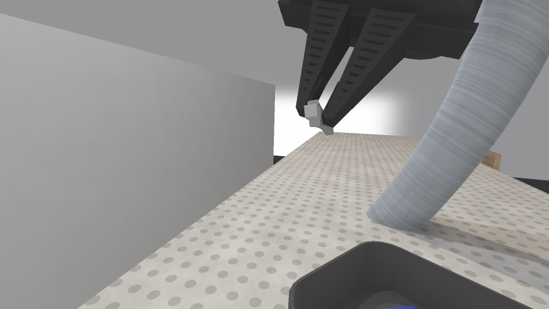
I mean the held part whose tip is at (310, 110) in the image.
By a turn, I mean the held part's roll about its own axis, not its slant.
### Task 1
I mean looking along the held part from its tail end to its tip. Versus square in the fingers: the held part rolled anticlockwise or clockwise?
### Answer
clockwise
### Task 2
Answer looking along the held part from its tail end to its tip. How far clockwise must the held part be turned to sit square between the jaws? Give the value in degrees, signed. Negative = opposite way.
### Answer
-27
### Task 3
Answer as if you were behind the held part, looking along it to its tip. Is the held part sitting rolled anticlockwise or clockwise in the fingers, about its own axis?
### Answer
clockwise
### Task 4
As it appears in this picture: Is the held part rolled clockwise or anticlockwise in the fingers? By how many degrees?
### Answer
27° anticlockwise
